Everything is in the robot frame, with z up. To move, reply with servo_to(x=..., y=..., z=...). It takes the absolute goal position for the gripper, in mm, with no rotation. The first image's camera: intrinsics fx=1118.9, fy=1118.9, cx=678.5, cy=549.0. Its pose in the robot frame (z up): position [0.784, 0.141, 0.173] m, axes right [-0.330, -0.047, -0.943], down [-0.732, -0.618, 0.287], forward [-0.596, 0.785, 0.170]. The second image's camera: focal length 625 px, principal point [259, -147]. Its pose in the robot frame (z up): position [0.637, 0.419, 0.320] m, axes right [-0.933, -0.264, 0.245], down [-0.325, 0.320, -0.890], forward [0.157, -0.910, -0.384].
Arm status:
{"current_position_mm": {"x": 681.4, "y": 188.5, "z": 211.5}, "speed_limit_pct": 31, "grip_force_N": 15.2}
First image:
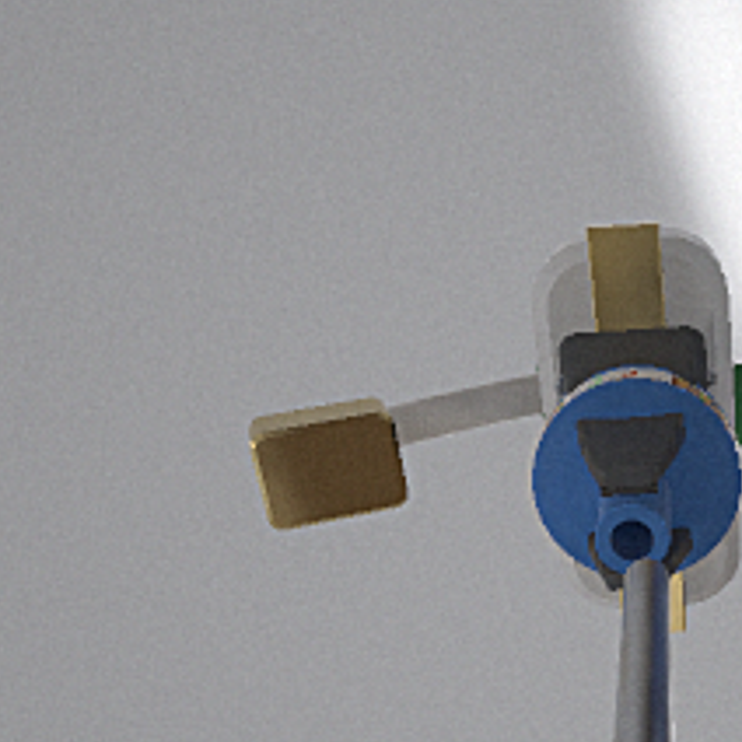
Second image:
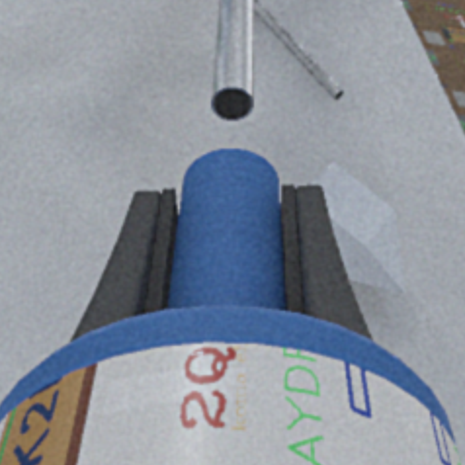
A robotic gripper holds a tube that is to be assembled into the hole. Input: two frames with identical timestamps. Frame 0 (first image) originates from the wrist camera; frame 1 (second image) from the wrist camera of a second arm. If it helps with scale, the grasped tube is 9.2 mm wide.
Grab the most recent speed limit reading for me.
31%

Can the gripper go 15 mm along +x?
servo_to(x=696.4, y=188.5, z=211.5)
